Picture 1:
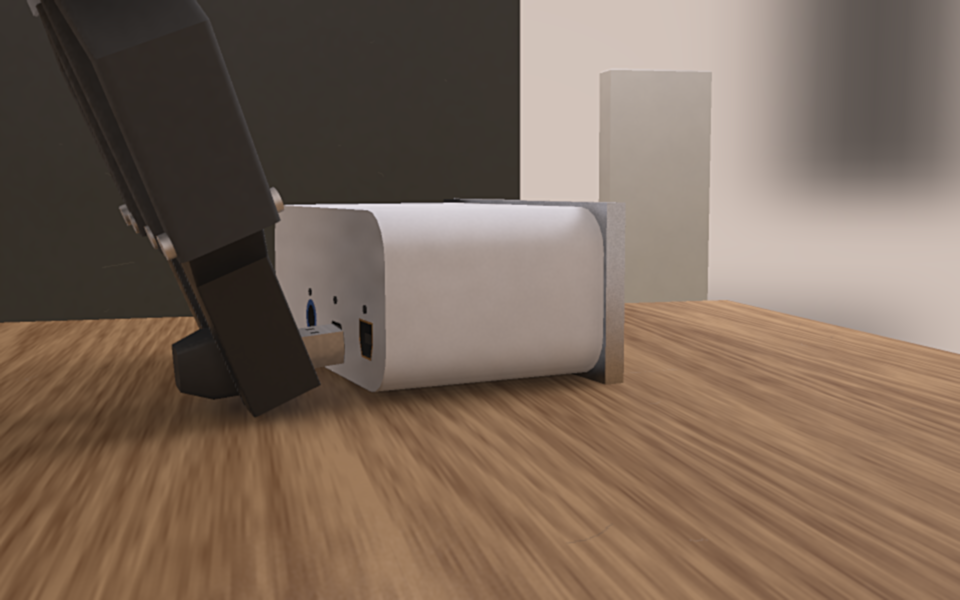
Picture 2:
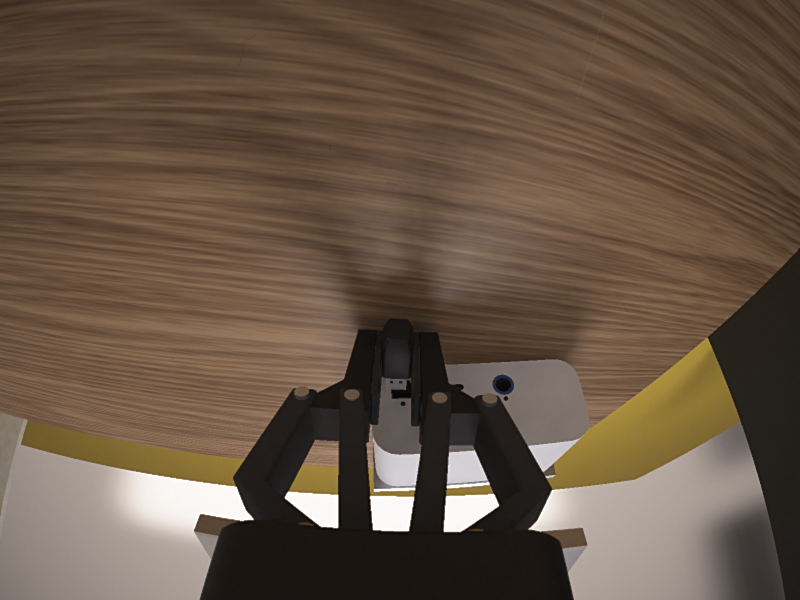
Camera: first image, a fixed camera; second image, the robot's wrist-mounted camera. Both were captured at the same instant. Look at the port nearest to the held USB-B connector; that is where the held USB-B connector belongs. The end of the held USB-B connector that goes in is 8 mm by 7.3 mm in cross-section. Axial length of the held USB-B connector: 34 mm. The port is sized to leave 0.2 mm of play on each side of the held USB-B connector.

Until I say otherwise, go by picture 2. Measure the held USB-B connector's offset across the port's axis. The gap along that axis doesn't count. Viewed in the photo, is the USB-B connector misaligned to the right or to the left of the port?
Left

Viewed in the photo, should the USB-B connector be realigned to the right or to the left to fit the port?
Right

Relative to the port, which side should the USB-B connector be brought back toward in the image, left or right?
Right

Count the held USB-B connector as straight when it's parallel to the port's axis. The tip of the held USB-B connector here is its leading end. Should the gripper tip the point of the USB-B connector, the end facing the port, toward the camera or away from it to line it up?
Away from it
